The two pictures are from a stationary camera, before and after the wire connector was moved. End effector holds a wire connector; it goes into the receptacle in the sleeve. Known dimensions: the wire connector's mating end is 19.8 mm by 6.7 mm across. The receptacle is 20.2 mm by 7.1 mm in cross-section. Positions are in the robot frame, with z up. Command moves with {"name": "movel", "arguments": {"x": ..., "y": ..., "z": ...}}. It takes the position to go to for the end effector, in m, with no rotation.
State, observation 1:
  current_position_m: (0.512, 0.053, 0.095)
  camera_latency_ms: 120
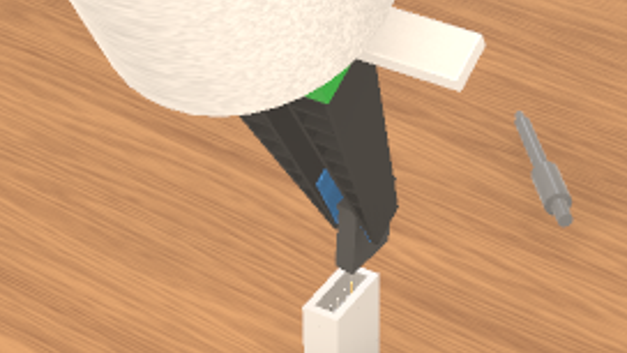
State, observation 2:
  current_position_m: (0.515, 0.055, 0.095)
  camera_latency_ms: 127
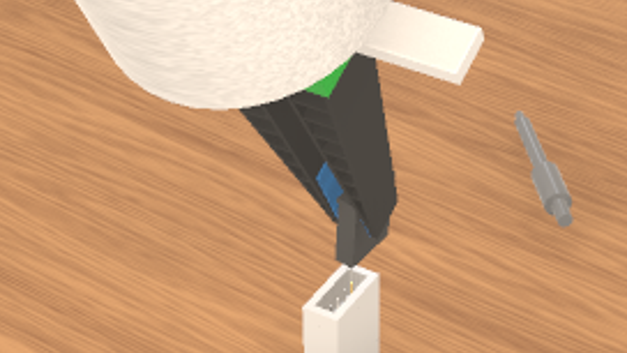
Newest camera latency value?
127 ms

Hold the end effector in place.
{"name": "movel", "arguments": {"x": 0.515, "y": 0.055, "z": 0.095}}

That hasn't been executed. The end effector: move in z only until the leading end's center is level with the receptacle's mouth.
{"name": "movel", "arguments": {"x": 0.515, "y": 0.055, "z": 0.089}}

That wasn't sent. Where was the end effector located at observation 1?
(0.512, 0.053, 0.095)
